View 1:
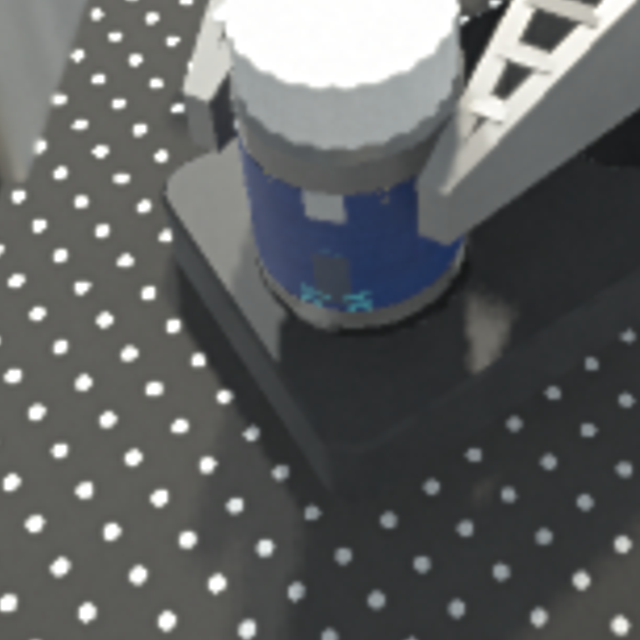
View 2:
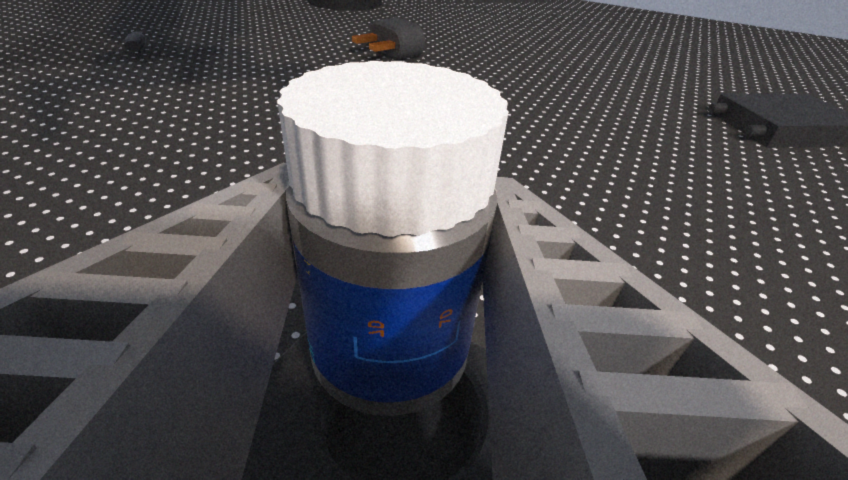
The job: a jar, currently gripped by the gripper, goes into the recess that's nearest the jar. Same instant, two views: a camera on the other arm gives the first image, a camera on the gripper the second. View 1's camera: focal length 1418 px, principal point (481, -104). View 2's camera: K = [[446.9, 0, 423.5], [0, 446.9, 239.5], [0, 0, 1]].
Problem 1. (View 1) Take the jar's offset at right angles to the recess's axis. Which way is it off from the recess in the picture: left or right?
Left
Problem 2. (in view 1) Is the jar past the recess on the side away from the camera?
No
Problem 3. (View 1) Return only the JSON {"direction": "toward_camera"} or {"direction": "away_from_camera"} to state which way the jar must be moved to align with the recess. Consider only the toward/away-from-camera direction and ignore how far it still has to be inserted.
{"direction": "away_from_camera"}
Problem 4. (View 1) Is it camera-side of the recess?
Yes.
